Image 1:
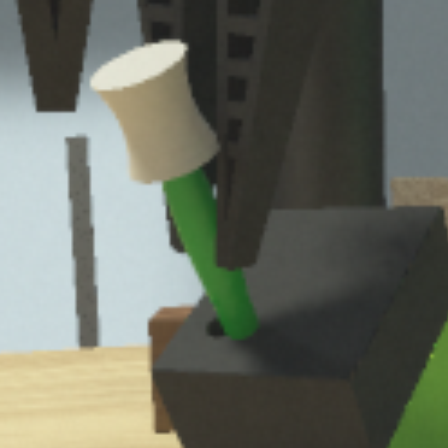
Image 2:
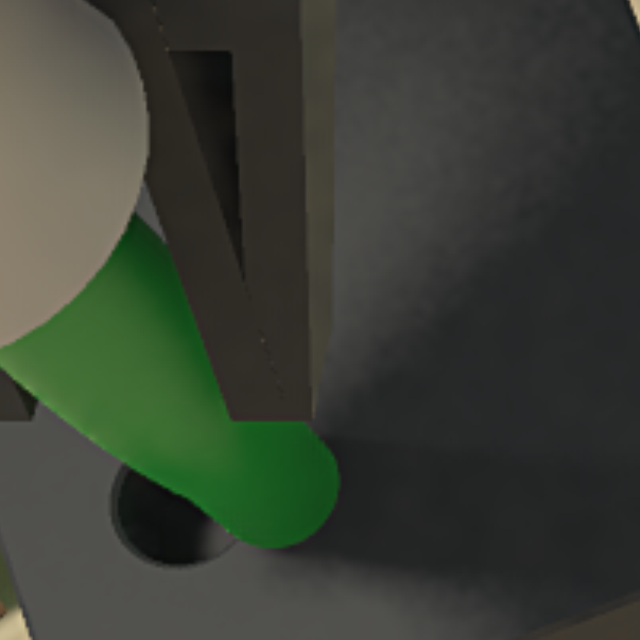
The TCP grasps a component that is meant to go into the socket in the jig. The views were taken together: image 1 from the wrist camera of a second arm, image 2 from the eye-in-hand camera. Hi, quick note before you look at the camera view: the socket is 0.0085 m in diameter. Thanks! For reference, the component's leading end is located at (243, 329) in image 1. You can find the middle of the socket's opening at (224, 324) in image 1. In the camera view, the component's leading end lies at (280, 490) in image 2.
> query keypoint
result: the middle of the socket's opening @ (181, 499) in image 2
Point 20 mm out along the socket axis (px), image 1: (198, 254)
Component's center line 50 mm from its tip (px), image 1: (166, 137)
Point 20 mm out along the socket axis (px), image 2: (56, 378)
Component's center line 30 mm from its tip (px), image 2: (74, 295)
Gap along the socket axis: 0 mm
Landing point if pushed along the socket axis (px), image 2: (281, 492)
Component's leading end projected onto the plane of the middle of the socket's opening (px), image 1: (243, 330)
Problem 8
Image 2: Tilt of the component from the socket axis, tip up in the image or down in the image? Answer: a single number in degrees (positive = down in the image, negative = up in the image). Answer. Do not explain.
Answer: 0
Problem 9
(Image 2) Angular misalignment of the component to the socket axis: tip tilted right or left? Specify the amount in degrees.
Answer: Right, 3°
